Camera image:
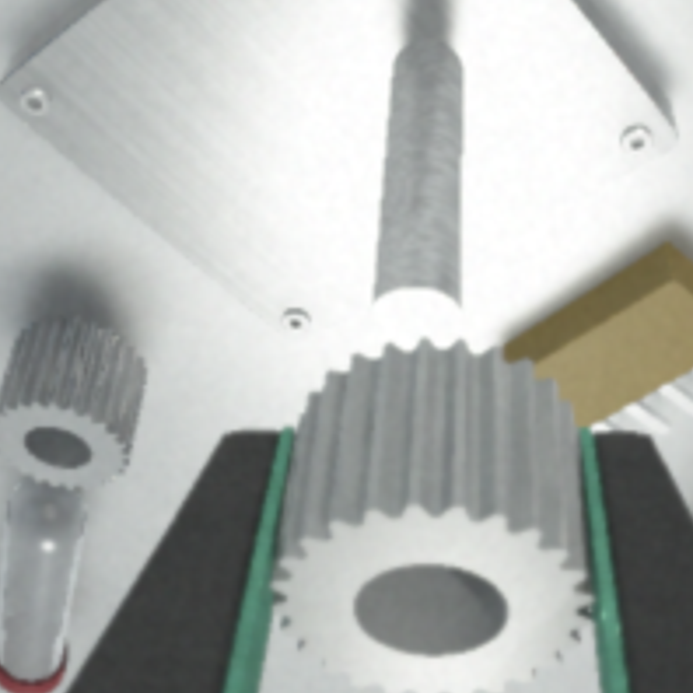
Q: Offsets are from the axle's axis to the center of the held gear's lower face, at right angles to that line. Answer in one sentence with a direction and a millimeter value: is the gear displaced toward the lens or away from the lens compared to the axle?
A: It is displaced 7 mm toward the lens.
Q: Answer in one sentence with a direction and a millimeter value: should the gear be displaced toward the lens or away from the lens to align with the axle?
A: It should be displaced 7 mm away from the lens.
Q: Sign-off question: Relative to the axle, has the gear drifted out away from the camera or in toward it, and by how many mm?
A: In toward the camera, 7 mm
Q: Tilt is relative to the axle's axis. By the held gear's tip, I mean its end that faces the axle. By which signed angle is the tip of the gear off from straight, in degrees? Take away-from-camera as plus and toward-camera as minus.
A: +9°
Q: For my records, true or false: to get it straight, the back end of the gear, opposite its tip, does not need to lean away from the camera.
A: False
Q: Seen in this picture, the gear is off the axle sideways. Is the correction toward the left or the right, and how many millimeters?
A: Toward the left, 3 mm
